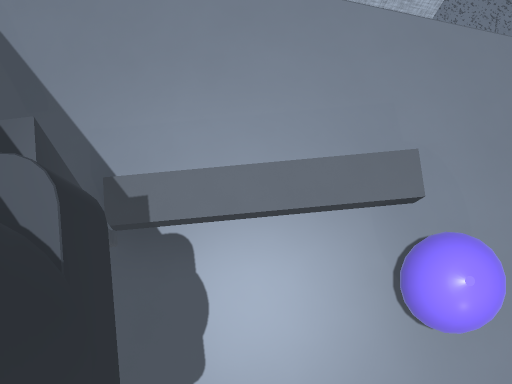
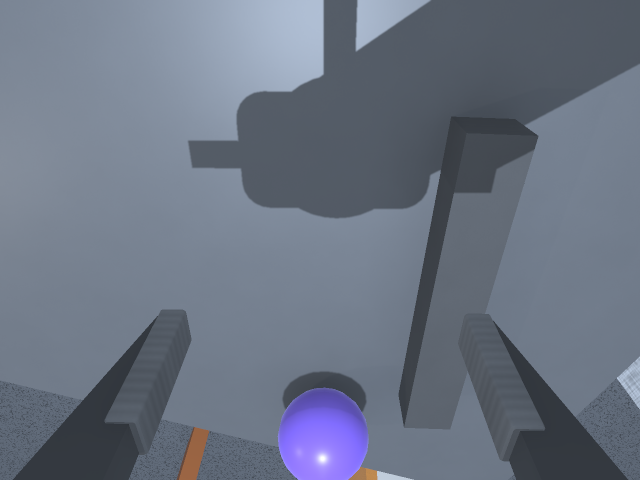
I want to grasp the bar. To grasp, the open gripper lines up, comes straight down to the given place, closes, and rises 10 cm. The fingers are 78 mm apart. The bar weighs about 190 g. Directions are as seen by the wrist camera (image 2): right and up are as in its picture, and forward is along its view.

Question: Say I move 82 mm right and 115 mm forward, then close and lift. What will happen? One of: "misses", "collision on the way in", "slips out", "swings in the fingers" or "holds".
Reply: misses

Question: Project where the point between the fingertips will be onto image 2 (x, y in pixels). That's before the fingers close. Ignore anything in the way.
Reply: (468, 284)
